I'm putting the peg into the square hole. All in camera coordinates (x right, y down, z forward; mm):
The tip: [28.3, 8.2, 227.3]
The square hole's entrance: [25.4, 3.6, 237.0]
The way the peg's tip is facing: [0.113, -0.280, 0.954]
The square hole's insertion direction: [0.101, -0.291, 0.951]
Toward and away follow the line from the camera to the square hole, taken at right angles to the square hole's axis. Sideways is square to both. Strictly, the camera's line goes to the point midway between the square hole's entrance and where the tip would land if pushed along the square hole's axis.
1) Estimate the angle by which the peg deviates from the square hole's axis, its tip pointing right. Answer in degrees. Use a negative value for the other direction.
1
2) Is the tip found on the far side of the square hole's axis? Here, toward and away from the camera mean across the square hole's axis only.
Yes
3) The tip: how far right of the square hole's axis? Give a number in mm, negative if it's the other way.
4
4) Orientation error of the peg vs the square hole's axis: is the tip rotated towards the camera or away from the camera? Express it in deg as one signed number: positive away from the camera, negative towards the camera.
1
